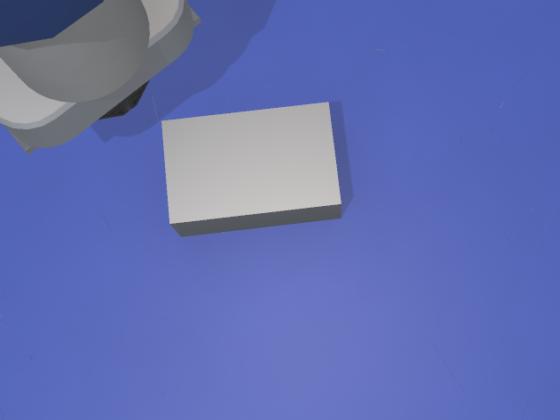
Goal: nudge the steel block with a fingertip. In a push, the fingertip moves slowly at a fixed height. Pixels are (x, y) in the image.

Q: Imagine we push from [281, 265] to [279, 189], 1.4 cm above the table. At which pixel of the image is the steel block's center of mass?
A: [253, 170]

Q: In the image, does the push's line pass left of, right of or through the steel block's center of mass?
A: Right of it

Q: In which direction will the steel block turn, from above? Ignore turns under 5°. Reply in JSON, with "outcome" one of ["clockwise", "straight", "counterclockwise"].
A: {"outcome": "counterclockwise"}
